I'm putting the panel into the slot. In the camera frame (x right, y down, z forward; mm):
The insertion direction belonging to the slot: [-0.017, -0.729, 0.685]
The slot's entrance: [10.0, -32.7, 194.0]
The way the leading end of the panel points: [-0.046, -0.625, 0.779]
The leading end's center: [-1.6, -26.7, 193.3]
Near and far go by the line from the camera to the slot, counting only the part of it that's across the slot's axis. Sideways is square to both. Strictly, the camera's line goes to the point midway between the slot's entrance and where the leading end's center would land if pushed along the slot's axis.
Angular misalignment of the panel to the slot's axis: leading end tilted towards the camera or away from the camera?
Away

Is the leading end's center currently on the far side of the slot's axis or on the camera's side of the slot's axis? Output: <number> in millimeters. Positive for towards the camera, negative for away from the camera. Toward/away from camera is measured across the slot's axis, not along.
-3

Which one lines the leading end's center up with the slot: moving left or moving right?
Right

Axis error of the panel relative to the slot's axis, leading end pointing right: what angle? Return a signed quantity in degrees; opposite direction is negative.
-2
